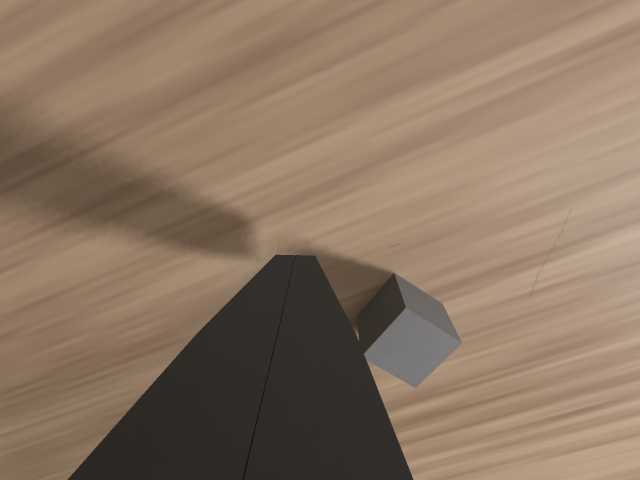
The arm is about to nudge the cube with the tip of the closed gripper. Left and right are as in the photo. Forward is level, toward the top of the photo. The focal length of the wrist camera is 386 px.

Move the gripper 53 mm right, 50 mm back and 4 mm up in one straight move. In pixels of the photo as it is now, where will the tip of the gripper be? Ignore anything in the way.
(429, 389)

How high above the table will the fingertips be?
17 mm

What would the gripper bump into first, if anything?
The cube
